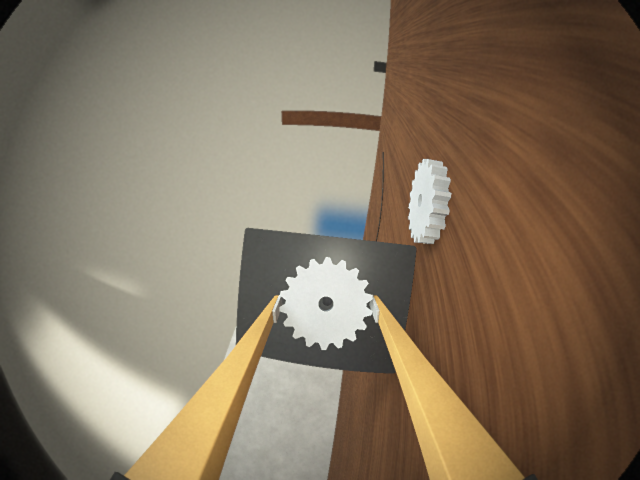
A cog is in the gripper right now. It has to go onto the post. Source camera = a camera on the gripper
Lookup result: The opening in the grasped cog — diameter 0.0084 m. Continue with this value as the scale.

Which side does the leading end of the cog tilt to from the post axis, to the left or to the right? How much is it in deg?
left, 4 degrees
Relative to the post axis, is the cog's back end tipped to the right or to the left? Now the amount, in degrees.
right, 4 degrees
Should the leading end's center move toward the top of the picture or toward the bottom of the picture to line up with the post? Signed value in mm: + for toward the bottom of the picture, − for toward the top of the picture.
-0.1
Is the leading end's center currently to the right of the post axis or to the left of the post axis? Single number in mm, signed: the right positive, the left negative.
-0.3
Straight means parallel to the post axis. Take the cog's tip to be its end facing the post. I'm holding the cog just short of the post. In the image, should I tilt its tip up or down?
Up
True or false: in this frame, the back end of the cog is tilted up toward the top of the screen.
True
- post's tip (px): (327, 301)
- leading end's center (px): (326, 303)
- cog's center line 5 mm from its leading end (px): (326, 303)
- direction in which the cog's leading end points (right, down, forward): [0.03, 0.22, 0.98]
